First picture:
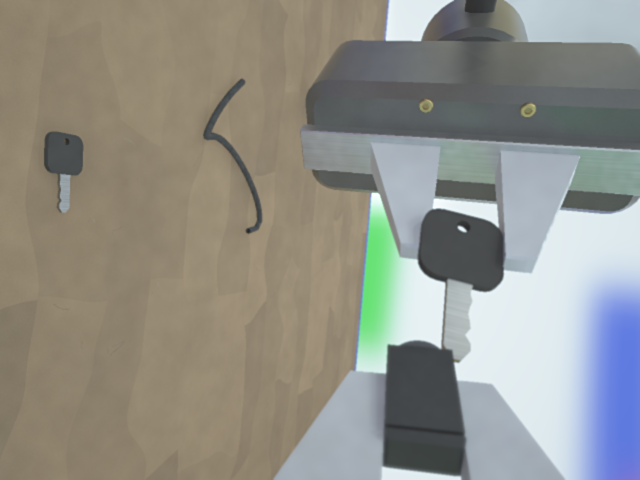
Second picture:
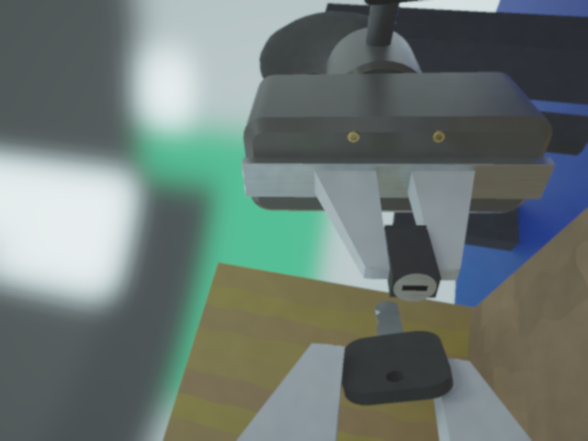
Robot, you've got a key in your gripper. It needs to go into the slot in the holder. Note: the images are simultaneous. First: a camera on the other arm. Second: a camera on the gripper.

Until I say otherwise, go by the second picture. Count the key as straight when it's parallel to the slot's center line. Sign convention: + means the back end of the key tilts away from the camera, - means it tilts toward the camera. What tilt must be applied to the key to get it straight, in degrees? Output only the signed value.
+28
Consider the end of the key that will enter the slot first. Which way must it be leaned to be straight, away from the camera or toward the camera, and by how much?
Toward the camera, 28°
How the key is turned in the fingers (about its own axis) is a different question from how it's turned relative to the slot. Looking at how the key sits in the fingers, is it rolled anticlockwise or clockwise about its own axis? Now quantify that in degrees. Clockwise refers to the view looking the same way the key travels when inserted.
anticlockwise, 15°
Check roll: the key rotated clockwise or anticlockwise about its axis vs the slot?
anticlockwise
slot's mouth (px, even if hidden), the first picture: (418, 362)
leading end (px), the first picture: (455, 360)
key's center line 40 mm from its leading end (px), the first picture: (461, 231)
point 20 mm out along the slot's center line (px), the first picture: (415, 313)
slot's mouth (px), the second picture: (414, 288)
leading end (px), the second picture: (385, 304)
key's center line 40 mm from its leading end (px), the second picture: (395, 379)
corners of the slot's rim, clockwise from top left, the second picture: (402, 284), (428, 285), (426, 291), (401, 290)
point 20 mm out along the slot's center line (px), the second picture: (426, 343)
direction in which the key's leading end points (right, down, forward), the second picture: [0.16, -0.22, 0.96]
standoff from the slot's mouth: 4.7 mm
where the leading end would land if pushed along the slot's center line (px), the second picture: (384, 292)
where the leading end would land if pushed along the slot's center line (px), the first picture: (457, 374)
